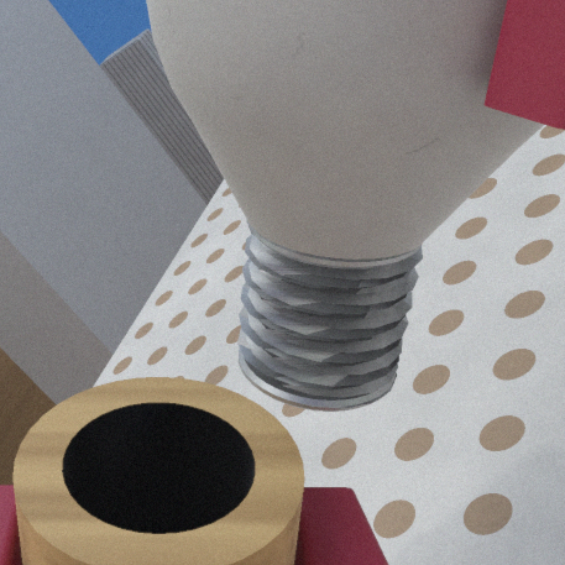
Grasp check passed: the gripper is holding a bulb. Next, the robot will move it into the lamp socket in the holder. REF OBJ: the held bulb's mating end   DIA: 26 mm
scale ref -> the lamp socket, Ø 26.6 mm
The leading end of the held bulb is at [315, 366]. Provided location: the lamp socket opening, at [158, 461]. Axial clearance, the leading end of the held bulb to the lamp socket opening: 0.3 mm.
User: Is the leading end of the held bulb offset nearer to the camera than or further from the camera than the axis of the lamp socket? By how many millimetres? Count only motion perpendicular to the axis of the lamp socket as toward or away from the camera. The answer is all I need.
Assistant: 25.5 mm further

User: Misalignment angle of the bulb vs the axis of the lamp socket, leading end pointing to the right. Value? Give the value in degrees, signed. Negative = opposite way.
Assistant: -1

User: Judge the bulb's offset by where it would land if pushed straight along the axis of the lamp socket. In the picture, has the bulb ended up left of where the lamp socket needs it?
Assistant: No

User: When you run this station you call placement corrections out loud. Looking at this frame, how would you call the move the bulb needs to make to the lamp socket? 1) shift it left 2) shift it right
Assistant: 1

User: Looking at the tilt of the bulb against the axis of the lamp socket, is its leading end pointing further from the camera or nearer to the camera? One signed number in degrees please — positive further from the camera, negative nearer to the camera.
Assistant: -1

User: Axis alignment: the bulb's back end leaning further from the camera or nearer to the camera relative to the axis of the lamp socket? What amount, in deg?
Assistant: 1 degree further
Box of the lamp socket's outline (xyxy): [62, 402, 255, 533]
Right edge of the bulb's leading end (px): [389, 373]
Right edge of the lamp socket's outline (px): [255, 470]
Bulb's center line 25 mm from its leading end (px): [334, 225]
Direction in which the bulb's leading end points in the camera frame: [-0.02, 0.87, 0.49]
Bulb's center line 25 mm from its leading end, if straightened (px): [332, 226]
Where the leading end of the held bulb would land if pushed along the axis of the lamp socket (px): [314, 368]
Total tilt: 1 degree
